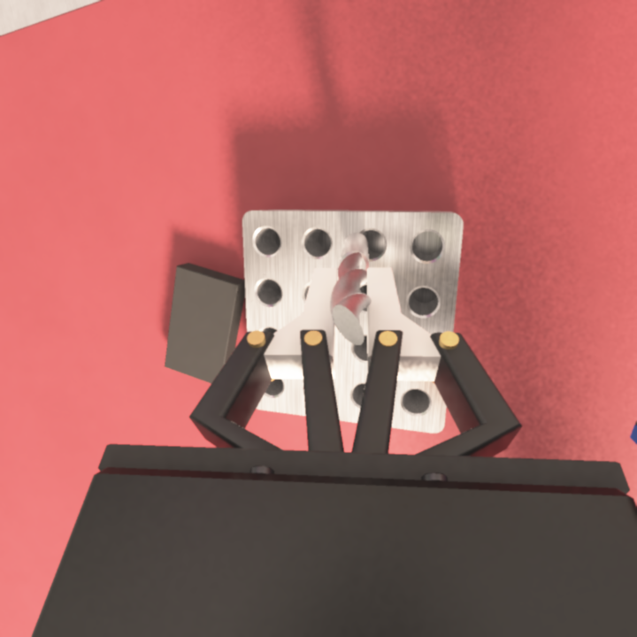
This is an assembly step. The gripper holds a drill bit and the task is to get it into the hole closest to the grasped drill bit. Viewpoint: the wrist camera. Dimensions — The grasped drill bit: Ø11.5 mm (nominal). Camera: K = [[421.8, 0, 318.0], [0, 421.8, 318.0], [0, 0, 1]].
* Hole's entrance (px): (370, 244)
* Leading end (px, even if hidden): (355, 243)
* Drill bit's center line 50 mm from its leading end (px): (354, 264)
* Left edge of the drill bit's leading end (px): (346, 243)
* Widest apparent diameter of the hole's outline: 29 px
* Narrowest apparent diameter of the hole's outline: 29 px
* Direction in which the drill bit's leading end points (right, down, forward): [0.10, -0.33, 0.94]
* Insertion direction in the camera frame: [0.26, -0.26, 0.93]
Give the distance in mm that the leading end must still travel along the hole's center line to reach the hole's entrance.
Hard to tell when looking along the axis: probably 0 to 5 mm. A side view would help.
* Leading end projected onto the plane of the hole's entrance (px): (356, 243)
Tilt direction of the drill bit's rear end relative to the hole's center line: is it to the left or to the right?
Right
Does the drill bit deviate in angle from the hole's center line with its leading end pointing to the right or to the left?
Left
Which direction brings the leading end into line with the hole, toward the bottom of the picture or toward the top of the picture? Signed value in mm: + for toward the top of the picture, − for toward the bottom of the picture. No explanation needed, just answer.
-0.5
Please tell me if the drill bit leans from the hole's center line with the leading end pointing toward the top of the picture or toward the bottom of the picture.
Up
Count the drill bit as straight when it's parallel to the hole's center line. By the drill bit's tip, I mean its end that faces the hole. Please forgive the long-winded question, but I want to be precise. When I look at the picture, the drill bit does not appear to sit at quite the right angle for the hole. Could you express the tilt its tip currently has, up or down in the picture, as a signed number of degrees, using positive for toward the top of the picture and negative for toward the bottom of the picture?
+4°
